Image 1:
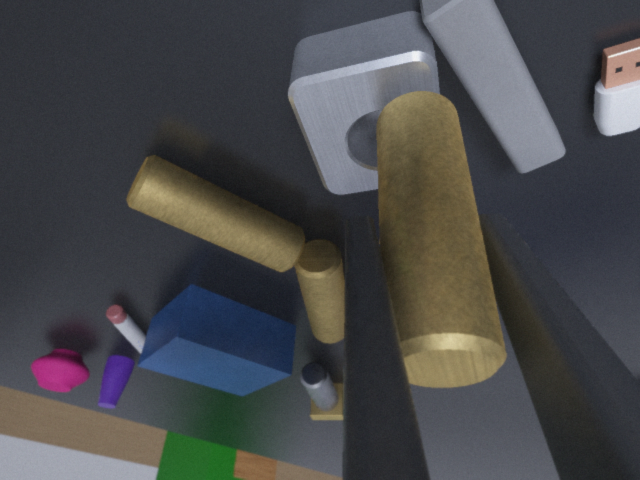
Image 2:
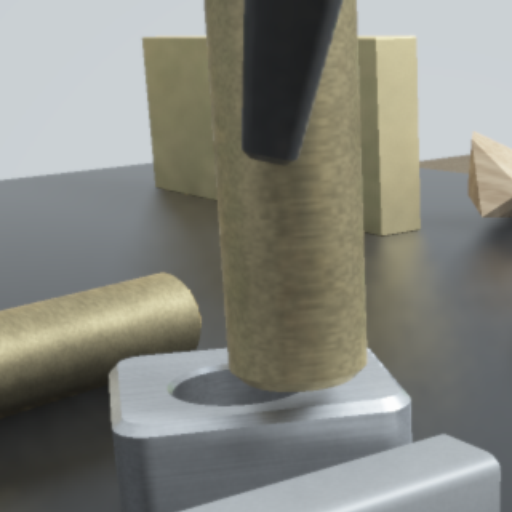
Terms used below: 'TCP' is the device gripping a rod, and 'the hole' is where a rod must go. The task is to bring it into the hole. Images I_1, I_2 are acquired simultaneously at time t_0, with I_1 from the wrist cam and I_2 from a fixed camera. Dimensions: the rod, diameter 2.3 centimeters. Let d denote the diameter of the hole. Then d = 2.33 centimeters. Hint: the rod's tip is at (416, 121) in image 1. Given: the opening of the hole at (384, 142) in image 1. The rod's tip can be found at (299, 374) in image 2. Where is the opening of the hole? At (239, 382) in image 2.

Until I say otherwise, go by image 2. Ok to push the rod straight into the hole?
No. Move the rod 10.1 mm to the left and 9.6 mm away from the viewer. Then guide it straight in.
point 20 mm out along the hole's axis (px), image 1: (386, 188)
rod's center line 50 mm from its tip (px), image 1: (432, 263)
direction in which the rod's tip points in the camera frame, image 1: [0.06, -0.79, 0.61]
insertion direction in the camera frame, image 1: [0.05, -0.80, 0.60]
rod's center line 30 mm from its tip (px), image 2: (290, 194)
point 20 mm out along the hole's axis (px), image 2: (231, 270)
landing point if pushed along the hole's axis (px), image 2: (300, 396)
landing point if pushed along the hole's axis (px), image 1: (415, 113)
